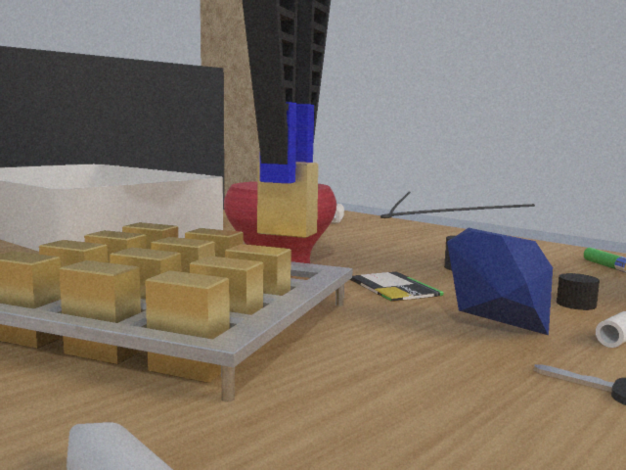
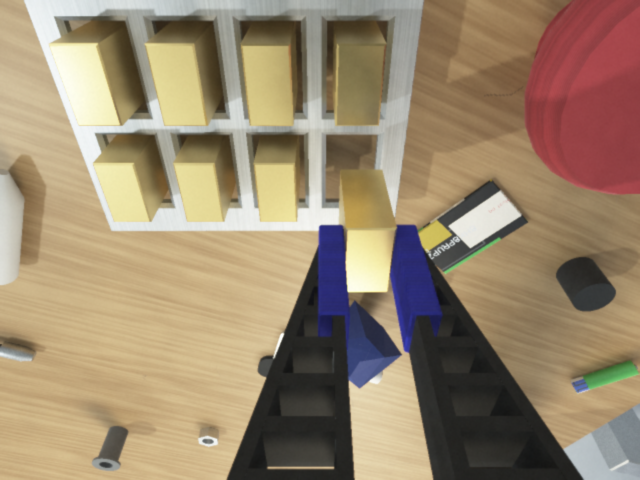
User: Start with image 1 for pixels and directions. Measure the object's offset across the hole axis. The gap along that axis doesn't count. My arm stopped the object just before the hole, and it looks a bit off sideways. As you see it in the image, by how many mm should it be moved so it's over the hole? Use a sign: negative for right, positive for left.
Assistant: +1.8 mm
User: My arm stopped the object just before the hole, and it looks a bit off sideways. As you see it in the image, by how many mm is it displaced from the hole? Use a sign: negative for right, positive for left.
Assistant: -1.8 mm
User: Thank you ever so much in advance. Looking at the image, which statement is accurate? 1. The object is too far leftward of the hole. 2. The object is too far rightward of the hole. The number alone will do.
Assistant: 2
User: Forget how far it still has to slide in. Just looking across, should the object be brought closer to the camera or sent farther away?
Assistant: closer
